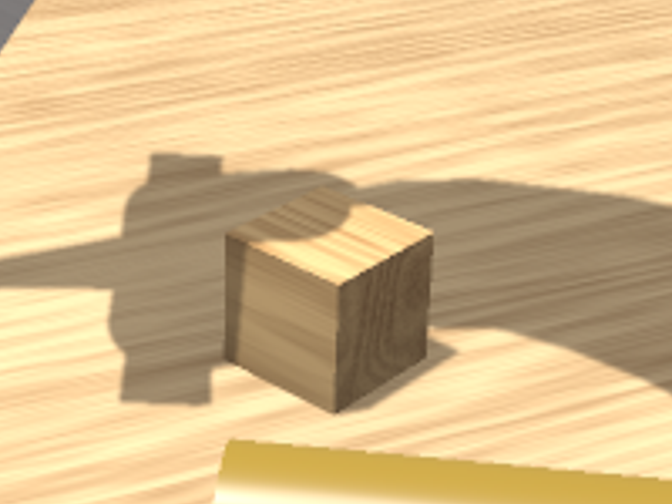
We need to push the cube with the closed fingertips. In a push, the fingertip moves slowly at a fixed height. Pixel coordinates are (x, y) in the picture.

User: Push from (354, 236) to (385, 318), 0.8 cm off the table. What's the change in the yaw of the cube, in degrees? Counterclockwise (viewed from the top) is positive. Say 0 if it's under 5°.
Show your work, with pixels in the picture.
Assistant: In the picture, it goes mostly down.
The center of mass is at (327, 297). Projected to the push's height, it's at (326, 327).
The push's line passes right of the center of mass.
Pushing down, right of the center of mass, turns it clockwise.
Answer: -22
